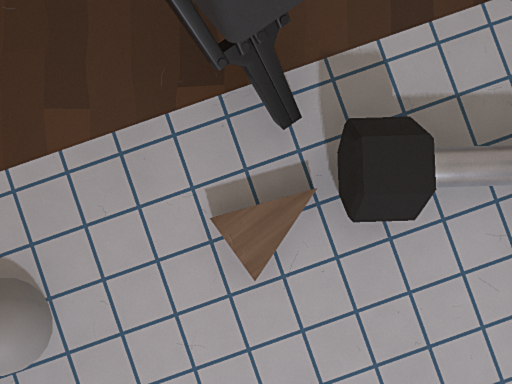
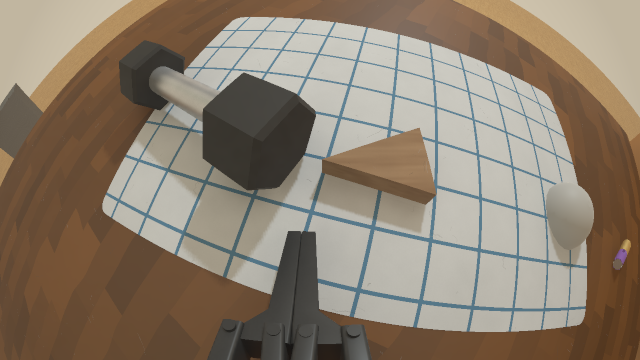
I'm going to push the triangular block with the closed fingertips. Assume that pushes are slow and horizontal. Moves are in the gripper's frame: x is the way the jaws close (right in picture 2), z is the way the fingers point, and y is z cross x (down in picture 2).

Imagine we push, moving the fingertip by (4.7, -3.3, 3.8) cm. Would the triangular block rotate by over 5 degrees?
Yes.
